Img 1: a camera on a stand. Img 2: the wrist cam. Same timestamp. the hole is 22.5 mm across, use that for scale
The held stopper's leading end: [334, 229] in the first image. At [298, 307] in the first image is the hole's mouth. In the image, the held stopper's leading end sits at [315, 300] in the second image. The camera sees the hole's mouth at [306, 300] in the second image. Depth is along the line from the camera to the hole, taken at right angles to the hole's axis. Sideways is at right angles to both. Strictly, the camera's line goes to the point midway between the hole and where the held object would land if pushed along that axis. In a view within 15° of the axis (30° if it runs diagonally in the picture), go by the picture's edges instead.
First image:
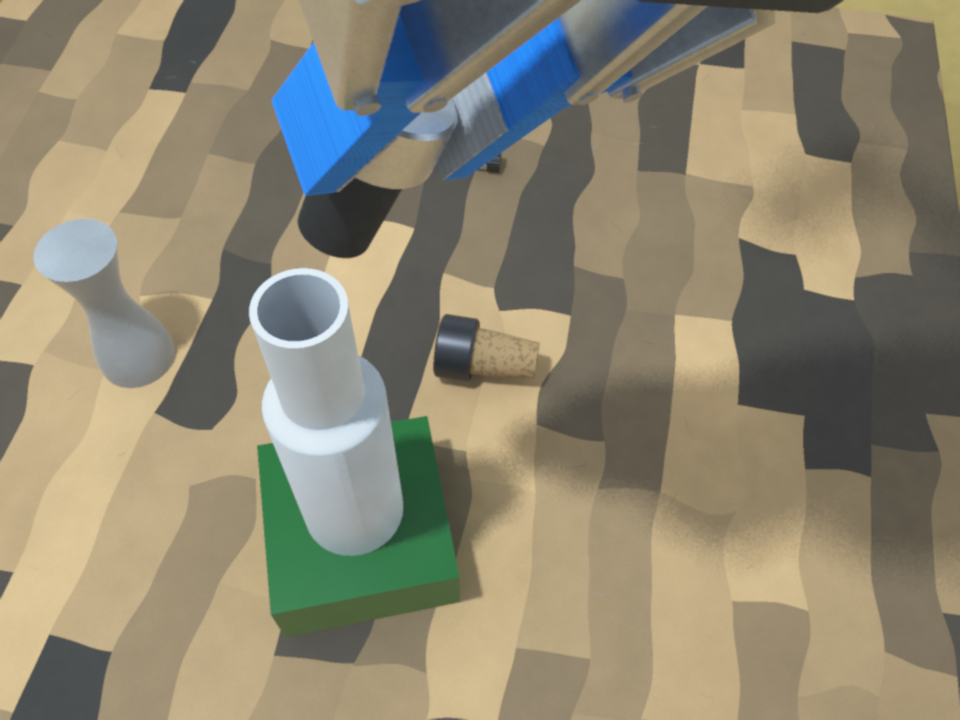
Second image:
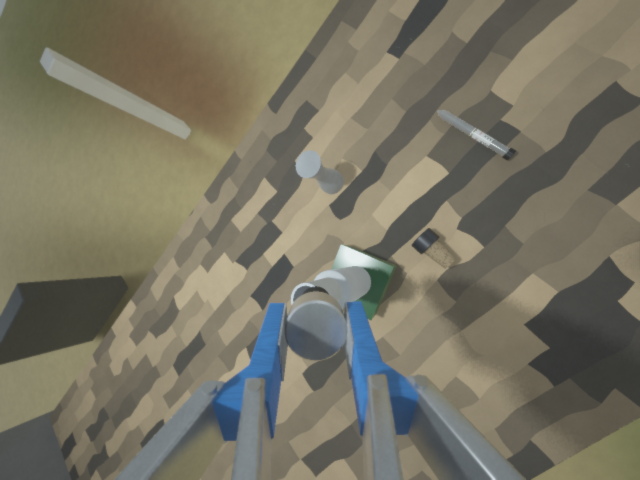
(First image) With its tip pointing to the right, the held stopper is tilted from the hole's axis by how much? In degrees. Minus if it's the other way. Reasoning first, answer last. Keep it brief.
Tip at [334, 229]
10 mm back along its center line: [346, 203]
If it were straight, that would be at [329, 204]
The difference has a component of 17.2 px to the right
At about 3.96 px/mm, that's 17.2 / 3.96 = 4.3 mm
Its rear end leans asin(4.3 / 10) = 25° that way, so its tip points to the left
Answer: -25
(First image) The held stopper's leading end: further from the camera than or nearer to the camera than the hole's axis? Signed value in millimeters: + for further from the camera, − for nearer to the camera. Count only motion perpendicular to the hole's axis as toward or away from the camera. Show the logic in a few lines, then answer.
The first image: tip at [334, 229], hole at [298, 307]
The second image: tip at [315, 300], hole at [306, 300]
Let g be the gap along the axis, d the offset away from the first image's camera, and s the offset to the right in the first image
s ≈ 13.8 mm
In the first image it looks 17.3 mm out along the axis: 0.6 g + 0.8 d - 0.04 s = 17.3
In the second image it looks -5.9 mm out along the axis: 0.48 g - 0.58 d - 0.66 s = -5.9
Solving: g = 17.7 mm, d = 9.1 mm
Answer: 9.1
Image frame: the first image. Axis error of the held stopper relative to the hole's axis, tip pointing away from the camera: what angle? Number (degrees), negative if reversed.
-1
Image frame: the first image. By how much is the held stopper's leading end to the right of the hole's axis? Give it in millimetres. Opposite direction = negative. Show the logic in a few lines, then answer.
Tip at [334, 229], hole at [298, 307]
Gap along the axis ≈ 17.6 mm
Pushed straight in, it lands at [342, 271]
Its miss has a component of 50.7 px to the right
Scale that way ≈ 3.67 px/mm
Offset = 50.7 / 3.67 = 13.8 mm
Answer: 13.8
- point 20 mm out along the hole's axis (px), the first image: [286, 261]
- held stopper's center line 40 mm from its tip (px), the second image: [316, 326]
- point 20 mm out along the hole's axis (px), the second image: [292, 305]
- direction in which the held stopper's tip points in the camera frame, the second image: [-0.03, -0.09, 1.00]
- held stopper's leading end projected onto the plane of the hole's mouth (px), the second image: [325, 296]
